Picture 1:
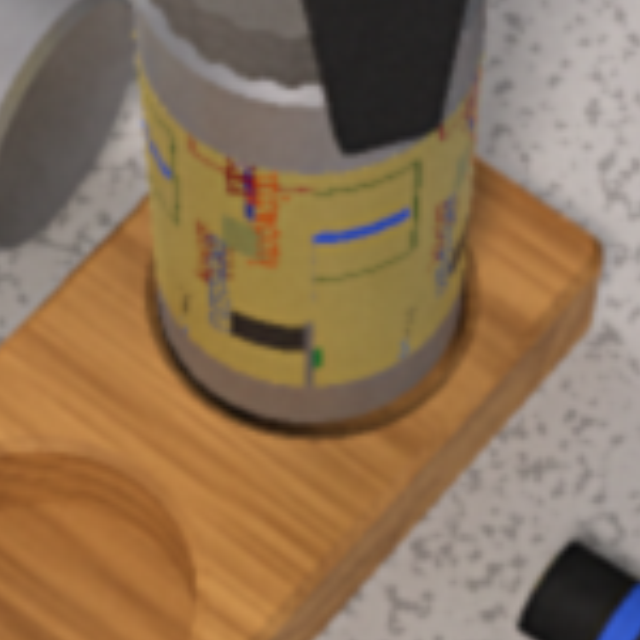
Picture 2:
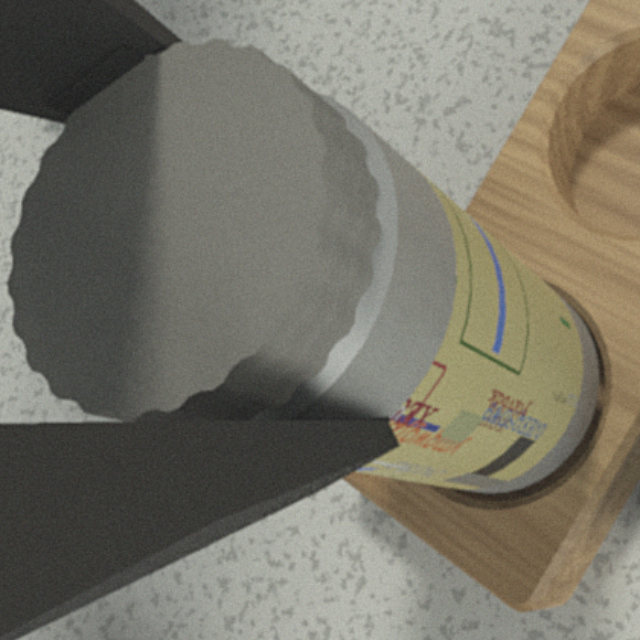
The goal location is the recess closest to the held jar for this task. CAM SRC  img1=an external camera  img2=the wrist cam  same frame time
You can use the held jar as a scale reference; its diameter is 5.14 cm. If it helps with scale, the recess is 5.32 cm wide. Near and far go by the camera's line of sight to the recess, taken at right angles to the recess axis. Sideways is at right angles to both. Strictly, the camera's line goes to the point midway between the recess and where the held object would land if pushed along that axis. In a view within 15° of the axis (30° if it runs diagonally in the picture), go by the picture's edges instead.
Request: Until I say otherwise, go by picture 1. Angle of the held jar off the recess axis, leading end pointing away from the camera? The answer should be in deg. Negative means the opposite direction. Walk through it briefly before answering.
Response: If it were straight, the held jar would be seen about 30° from end-on
It's seen about 30° from end-on
Its back end leans 30 - 30 = 0°
Answer: 0
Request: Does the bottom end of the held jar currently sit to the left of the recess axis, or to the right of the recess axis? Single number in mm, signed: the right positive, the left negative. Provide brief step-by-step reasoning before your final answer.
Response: Leading end at (309, 294), recess at (312, 291)
Gap along the axis ≈ 0.4 mm
Pushed straight in, it lands at (309, 295)
Its miss has a component of 3.2 px to the left
Scale that way ≈ 5.88 px/mm
Offset = 3.2 / 5.88 = 0.5 mm
Answer: -0.5
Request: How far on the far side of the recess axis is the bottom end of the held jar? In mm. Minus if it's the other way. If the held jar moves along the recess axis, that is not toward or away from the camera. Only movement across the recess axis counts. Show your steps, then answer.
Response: Picture 1: leading end at (309, 294), recess at (312, 291)
Picture 2: leading end at (497, 384), recess at (496, 388)
Let g be the gap along the axis, d the offset away from picture 1's camera, and s the offset to the right in picture 1
s ≈ -0.5 mm
In picture 1 it looks -0.4 mm out along the axis: 0.51 g + 0.86 d = -0.4
In picture 2 it looks 0.1 mm out along the axis: 0.43 g - 0.46 d + 0.78 s = 0.1
Solving: g = 0.4 mm, d = -0.7 mm
Answer: -0.7
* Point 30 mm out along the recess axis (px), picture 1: (315, 196)
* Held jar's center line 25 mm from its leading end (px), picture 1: (309, 216)
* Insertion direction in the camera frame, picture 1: [-0.01, 0.41, 0.91]
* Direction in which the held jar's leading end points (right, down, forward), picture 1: [0.00, 0.40, 0.92]
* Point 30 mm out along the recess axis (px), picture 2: (439, 362)
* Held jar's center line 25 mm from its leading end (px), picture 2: (452, 363)
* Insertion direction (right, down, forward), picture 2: [0.37, 0.23, 0.90]
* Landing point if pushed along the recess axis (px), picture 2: (498, 384)
